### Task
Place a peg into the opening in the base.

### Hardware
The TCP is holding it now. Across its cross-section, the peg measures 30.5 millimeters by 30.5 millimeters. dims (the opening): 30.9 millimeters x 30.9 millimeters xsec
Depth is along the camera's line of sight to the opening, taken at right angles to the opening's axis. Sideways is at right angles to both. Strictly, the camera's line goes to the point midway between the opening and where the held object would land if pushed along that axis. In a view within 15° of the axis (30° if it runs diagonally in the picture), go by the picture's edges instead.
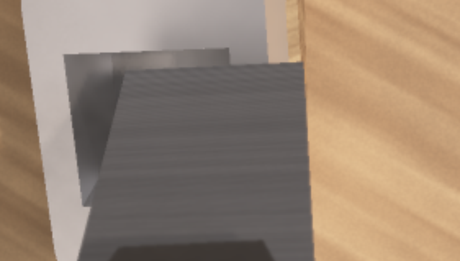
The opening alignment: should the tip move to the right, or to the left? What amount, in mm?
Left, 12.1 mm
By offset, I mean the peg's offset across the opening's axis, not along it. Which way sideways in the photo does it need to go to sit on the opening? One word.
left
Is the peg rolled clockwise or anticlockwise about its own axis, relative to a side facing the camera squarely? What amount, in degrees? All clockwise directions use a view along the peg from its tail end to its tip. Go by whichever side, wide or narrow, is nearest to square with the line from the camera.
Anticlockwise, 8 degrees
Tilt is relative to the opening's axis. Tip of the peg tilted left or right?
Left
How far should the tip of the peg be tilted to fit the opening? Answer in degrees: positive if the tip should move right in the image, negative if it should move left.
+7°
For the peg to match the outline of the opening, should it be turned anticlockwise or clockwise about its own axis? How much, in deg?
Anticlockwise, 1 degree
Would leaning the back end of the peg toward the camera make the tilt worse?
No
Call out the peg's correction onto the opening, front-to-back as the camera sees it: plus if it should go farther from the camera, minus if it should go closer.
+6.4 mm
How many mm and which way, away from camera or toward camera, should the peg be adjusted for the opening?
6.4 mm away from the camera.
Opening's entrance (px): (152, 130)
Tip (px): (219, 144)
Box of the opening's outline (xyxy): [63, 47, 241, 206]
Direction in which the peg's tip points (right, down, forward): [0.12, -0.46, 0.88]
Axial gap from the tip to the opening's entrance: 8.6 mm
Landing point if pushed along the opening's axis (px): (225, 127)
